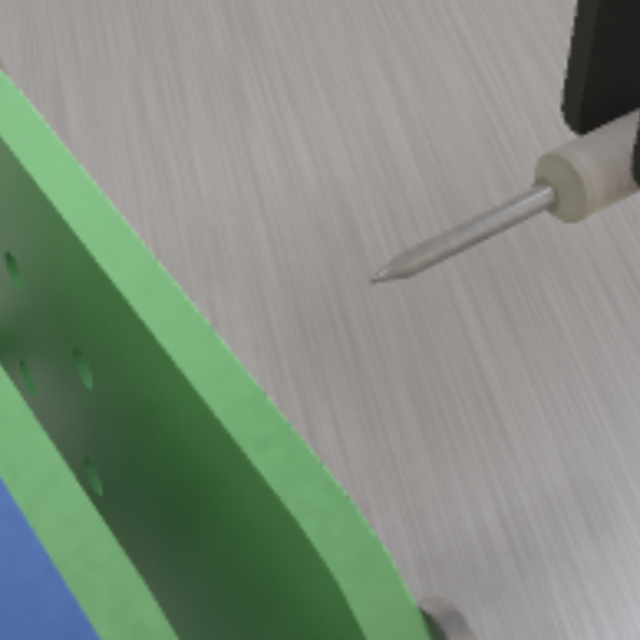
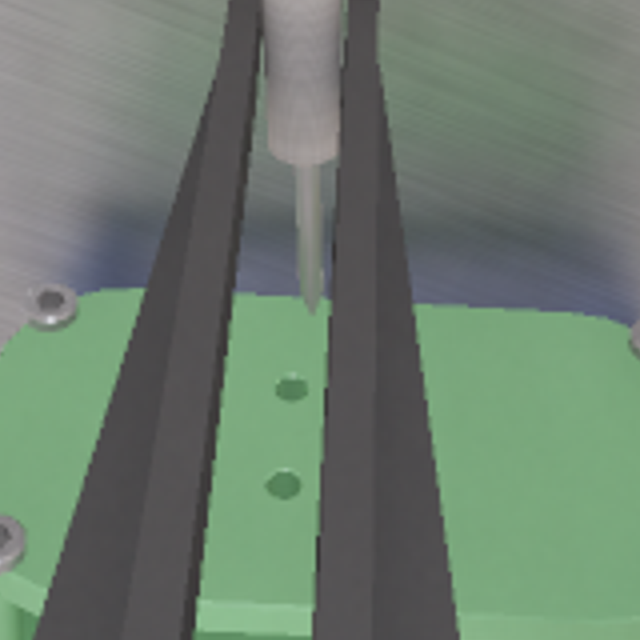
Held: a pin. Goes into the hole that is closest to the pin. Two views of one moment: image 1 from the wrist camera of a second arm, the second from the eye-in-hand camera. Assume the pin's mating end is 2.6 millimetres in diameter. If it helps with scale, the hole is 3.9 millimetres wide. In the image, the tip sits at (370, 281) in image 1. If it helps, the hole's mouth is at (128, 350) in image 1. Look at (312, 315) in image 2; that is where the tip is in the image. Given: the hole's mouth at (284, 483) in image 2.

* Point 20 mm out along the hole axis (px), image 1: (320, 274)
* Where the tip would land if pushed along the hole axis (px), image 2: (301, 474)
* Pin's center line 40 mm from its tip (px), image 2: (301, 11)
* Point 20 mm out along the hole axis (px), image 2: (292, 355)

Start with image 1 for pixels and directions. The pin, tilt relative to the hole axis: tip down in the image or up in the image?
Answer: Down

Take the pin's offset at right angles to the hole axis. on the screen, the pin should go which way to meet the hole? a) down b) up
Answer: b

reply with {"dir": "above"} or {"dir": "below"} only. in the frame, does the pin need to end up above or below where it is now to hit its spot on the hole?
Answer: {"dir": "above"}
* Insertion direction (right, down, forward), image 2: [-0.09, 0.86, 0.51]
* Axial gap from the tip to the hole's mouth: 0.0245 m

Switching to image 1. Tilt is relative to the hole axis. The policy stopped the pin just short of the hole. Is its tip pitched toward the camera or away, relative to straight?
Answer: Its tip is pitched toward the camera.

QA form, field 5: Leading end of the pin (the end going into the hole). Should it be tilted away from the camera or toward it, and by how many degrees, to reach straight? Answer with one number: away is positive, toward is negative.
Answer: 2°
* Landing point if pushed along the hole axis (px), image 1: (138, 375)
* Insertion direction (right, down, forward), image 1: [-0.86, 0.34, -0.38]
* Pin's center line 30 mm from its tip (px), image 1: (603, 167)

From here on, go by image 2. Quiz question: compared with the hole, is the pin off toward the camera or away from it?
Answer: Away from it

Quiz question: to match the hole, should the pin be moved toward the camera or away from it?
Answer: Toward it

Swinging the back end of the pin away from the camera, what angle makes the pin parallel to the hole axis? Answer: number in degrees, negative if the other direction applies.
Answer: 1
